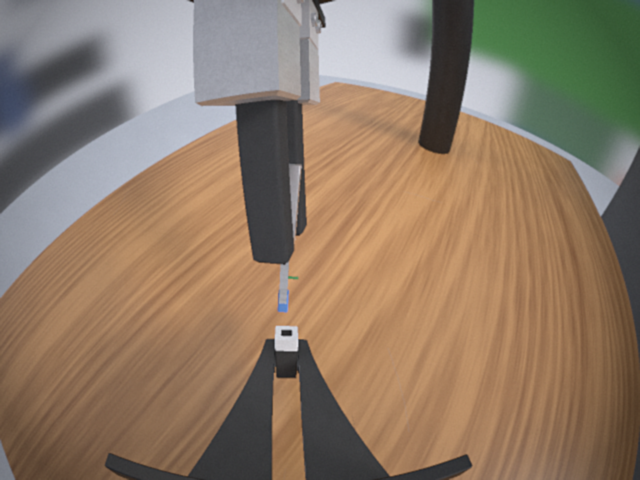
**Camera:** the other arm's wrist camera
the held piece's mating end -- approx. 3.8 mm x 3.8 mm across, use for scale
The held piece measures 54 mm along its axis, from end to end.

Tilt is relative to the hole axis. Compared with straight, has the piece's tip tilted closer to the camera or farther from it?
Farther from the camera.

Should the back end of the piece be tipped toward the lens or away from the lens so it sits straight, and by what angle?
Away from the lens, 2°

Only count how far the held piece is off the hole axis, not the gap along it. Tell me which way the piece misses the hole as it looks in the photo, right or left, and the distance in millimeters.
Left, 2 millimeters

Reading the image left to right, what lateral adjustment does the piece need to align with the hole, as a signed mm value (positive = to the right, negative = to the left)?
+2 mm
